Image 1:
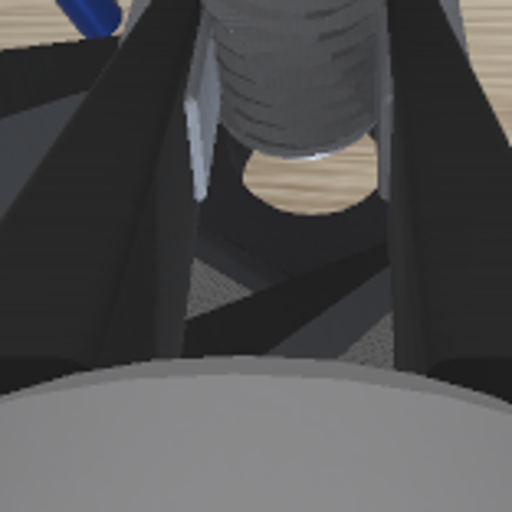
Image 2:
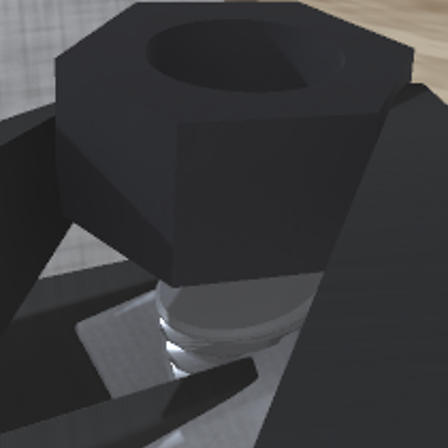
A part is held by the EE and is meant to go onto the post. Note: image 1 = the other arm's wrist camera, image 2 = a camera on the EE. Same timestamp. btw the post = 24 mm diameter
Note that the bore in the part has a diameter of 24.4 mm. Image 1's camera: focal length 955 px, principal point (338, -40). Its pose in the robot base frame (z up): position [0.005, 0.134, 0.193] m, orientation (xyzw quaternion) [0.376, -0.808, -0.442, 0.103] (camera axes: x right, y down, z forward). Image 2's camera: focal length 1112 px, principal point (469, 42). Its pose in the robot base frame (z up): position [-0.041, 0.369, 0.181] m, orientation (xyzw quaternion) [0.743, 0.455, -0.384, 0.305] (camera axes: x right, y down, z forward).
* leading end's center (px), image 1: (313, 132)
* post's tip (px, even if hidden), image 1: (300, 90)
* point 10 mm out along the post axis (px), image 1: (302, 135)
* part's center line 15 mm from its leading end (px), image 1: (316, 173)
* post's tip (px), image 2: (243, 276)
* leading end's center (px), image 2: (238, 198)
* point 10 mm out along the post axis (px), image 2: (232, 212)
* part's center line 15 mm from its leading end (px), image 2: (243, 92)
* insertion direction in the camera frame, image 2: [0.05, 0.91, 0.42]
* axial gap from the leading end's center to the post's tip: 10.9 mm
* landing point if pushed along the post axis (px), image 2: (249, 268)
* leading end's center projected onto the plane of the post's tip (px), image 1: (311, 84)
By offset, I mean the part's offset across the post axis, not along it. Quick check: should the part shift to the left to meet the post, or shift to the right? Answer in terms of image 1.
It should shift to the left.
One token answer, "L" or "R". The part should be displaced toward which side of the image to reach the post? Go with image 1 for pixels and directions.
L
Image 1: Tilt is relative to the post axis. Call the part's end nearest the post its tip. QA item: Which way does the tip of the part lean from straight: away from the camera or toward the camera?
The tip leans 11° toward the camera.
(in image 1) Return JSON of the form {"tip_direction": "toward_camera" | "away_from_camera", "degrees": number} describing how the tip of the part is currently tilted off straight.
{"tip_direction": "toward_camera", "degrees": 11}
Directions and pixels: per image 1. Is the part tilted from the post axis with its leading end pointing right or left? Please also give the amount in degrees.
1° left
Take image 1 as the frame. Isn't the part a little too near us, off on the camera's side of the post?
No
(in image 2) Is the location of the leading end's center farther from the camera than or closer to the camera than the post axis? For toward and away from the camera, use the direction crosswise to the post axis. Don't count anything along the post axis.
farther
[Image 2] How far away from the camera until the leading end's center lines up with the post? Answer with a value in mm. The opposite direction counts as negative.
-1.6
